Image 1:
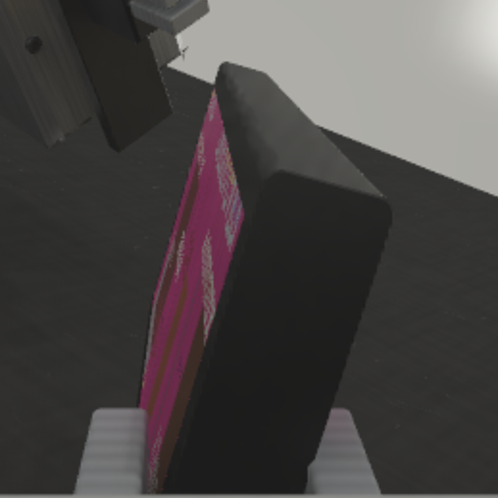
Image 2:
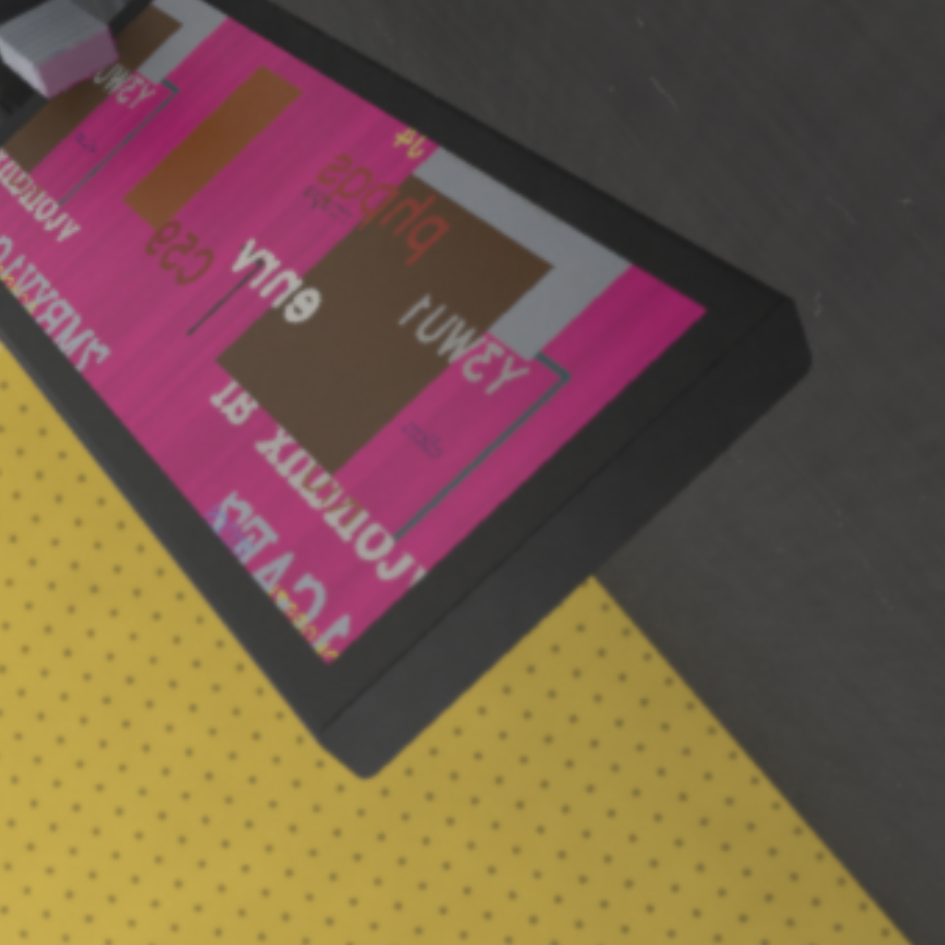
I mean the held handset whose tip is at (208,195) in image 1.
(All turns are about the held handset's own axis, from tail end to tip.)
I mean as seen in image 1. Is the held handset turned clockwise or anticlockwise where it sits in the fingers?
Clockwise
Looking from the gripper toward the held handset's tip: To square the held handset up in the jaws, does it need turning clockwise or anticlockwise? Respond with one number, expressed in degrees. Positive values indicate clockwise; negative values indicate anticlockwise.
-16
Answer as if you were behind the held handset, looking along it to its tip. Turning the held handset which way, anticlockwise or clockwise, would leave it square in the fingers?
Anticlockwise
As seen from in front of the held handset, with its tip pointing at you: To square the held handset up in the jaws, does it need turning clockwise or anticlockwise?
Clockwise
